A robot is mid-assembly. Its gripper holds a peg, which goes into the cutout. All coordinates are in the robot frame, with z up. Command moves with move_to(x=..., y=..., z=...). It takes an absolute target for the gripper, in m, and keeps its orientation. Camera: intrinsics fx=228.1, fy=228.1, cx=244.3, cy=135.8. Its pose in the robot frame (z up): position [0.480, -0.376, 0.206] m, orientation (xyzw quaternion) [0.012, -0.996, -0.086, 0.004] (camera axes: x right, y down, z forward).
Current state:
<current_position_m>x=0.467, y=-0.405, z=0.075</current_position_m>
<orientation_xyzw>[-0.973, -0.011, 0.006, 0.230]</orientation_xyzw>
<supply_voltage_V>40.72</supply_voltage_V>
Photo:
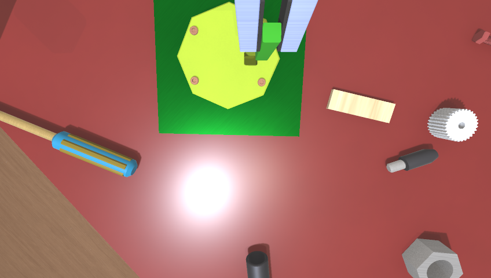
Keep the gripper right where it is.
move_to(x=0.467, y=-0.405, z=0.075)
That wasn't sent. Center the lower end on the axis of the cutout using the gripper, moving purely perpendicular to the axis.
move_to(x=0.474, y=-0.403, z=0.075)
